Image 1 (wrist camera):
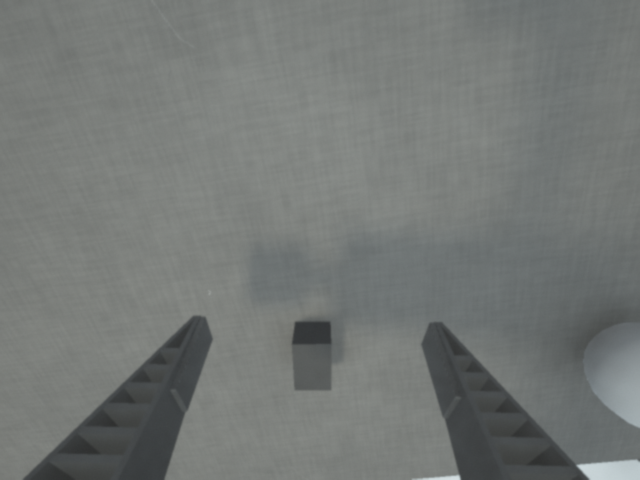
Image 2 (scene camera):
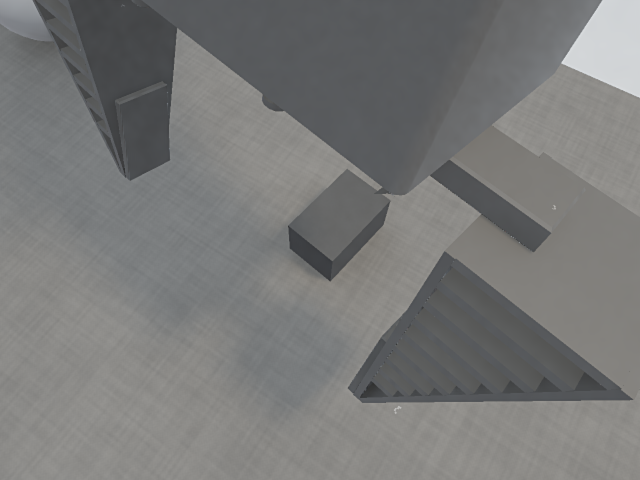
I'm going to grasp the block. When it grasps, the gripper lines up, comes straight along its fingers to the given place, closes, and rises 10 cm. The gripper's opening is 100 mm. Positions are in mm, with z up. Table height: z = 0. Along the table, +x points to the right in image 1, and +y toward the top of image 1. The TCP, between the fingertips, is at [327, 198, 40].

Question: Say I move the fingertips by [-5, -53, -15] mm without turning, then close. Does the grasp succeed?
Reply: No.

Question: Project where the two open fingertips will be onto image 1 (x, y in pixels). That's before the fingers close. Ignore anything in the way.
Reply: [223, 386] and [396, 390]

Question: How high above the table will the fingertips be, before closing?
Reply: 26 mm

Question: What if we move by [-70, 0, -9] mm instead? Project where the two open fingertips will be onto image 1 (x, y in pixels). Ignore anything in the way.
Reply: [76, 314] and [277, 319]

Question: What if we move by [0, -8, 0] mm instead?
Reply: [212, 341] and [422, 346]

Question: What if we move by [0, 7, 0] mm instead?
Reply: [207, 315] and [426, 321]

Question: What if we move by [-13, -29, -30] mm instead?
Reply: [211, 335] and [379, 340]

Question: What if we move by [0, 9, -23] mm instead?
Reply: [223, 285] and [412, 290]

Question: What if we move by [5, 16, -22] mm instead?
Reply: [229, 274] and [423, 279]

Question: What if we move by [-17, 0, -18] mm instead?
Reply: [190, 305] and [381, 310]
